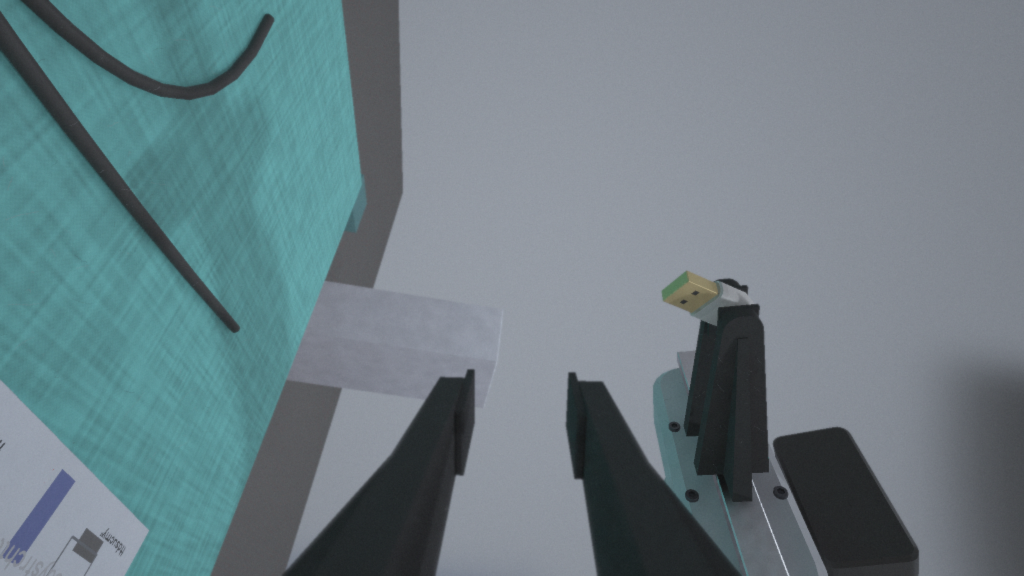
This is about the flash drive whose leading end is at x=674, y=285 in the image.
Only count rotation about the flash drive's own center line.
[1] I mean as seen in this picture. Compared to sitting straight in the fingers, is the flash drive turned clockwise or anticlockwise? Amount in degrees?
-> clockwise, 17 degrees
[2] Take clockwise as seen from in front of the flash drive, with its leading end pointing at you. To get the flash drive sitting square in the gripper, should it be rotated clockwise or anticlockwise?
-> anticlockwise
